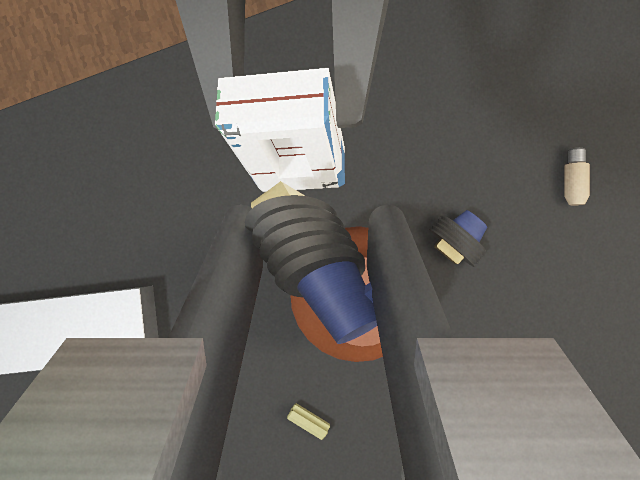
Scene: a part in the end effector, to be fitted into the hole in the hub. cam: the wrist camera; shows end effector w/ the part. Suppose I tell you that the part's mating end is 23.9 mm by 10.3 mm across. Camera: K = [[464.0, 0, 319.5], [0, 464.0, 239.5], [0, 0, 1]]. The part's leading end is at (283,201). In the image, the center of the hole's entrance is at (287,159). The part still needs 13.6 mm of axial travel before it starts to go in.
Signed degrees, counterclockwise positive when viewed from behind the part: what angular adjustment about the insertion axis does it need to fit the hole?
-14
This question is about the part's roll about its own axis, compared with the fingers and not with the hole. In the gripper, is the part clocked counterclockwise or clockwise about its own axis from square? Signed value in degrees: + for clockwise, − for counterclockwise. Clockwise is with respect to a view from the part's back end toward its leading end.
-23
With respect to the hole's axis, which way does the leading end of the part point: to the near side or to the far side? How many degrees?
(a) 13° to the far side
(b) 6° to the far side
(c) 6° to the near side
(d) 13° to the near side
b
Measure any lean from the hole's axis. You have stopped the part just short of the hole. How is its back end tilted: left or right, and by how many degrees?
Right, 29°
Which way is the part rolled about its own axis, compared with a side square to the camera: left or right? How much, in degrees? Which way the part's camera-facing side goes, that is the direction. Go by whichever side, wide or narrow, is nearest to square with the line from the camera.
14° left
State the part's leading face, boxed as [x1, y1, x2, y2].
[250, 180, 312, 218]
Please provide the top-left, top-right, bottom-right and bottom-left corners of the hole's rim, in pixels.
(257,140), (298,137), (313,176), (278,178)
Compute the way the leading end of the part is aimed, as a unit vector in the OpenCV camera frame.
[-0.49, -0.82, 0.30]
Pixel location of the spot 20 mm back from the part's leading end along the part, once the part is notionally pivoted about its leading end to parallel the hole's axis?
(282,271)
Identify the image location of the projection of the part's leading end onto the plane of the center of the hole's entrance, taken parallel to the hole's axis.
(285,157)
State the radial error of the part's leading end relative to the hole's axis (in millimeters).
1.7
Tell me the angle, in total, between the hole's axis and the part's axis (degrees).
29
